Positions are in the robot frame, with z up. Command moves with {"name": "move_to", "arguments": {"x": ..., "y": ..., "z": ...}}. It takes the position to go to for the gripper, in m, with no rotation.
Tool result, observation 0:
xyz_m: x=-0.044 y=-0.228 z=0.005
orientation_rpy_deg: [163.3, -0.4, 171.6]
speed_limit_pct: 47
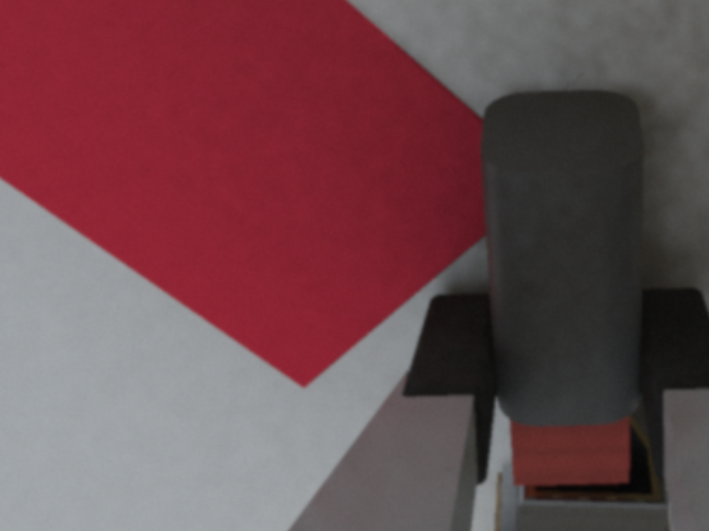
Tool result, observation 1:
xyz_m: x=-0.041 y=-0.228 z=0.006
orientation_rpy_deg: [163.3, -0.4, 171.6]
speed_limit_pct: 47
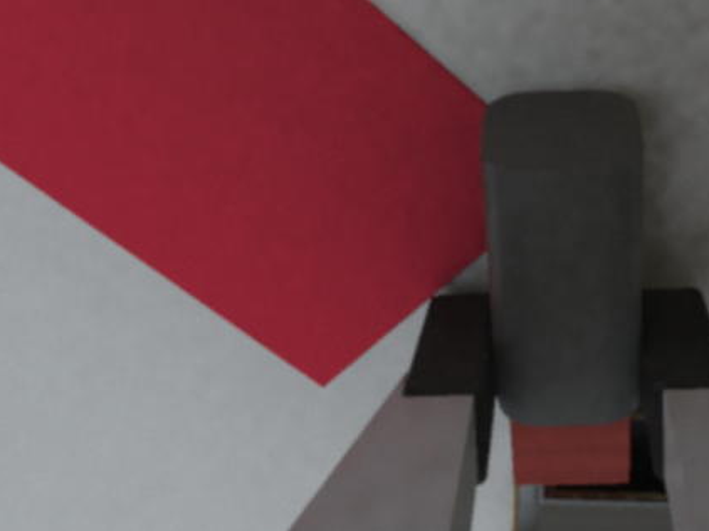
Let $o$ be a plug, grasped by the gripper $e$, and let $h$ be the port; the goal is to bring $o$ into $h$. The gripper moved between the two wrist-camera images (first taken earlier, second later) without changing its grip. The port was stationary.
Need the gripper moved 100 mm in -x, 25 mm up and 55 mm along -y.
{"name": "move_to", "arguments": {"x": -0.141, "y": -0.283, "z": 0.031}}
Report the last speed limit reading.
47%
